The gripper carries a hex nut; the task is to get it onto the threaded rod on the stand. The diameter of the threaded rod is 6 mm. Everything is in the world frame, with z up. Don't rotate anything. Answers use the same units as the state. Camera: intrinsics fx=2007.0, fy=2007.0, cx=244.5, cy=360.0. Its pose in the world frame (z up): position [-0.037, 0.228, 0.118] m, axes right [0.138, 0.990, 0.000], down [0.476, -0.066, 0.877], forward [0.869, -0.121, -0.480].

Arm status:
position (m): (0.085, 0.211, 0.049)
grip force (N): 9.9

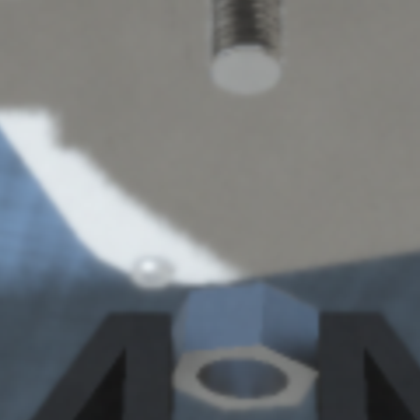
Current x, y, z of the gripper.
(0.085, 0.211, 0.049)
